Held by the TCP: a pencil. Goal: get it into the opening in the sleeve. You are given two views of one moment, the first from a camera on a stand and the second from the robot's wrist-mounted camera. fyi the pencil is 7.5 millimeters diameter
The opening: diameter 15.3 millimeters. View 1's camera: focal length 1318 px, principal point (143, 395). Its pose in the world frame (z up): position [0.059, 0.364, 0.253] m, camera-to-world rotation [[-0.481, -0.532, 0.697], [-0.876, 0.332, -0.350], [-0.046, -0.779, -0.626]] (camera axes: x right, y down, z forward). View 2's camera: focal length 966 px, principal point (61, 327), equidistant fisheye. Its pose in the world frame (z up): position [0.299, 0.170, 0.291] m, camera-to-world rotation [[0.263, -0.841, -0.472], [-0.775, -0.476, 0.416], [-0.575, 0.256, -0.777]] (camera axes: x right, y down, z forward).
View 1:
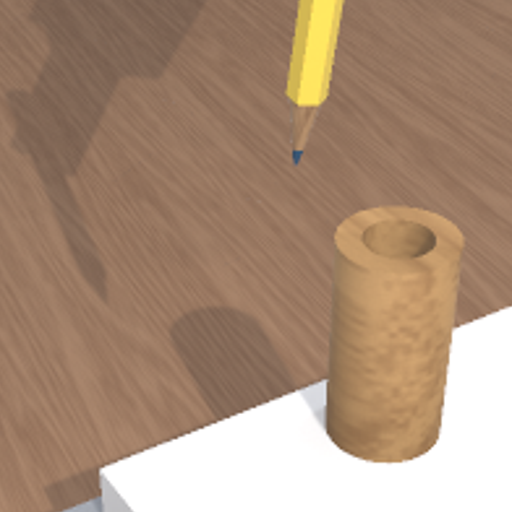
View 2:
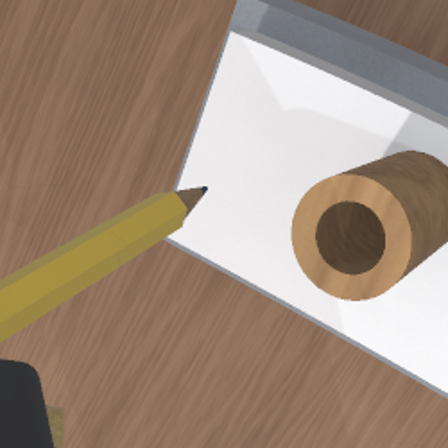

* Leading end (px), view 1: (295, 164)
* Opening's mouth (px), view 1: (398, 238)
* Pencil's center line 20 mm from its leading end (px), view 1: (310, 70)
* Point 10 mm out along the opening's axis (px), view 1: (402, 196)
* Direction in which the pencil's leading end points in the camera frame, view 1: [-0.05, 0.73, 0.68]
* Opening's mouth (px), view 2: (350, 238)
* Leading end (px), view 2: (206, 188)
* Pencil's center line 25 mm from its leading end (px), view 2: (140, 226)
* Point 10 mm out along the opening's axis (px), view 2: (334, 247)
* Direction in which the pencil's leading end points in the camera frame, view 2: [0.56, -0.38, 0.74]
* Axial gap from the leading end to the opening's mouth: 23.2 mm
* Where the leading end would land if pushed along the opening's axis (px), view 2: (255, 173)
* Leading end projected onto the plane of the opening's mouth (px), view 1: (292, 266)
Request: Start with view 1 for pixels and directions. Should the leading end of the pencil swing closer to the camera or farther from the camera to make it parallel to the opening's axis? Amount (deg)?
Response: 3.6° closer
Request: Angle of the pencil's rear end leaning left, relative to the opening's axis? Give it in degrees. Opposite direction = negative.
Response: -6.4
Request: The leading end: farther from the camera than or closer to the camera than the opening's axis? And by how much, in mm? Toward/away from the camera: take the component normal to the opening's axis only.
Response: 12.1 mm closer
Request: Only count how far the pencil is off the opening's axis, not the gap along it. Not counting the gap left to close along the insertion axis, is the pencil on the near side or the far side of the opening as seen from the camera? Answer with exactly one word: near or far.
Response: near
